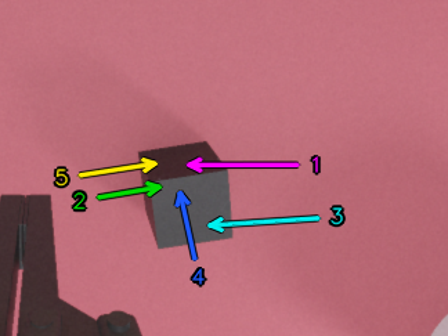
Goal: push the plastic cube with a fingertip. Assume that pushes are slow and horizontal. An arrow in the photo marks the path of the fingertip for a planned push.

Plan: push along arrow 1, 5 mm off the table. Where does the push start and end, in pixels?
From [297, 164] to [189, 164]

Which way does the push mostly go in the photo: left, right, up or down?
left

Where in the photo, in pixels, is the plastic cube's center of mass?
[183, 192]

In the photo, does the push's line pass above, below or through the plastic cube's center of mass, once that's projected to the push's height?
Above it

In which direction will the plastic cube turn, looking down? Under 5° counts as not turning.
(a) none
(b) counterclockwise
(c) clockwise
b
